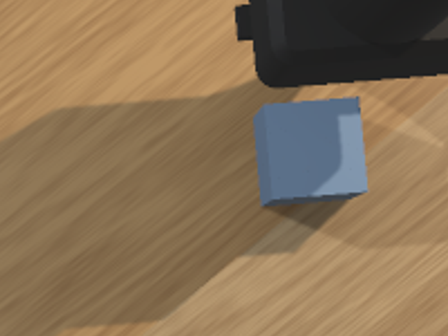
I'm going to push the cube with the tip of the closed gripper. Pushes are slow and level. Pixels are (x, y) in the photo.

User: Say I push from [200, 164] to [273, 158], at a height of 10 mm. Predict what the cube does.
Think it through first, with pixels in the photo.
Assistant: In the photo, it goes mostly right.
The center of mass is at [308, 153]. Projected to the push's height, it's at [304, 156].
The push's line passes through the center of mass.
Pushing right, through the center of mass, slides it with almost no turn.
Answer: It slides along with almost no turn.
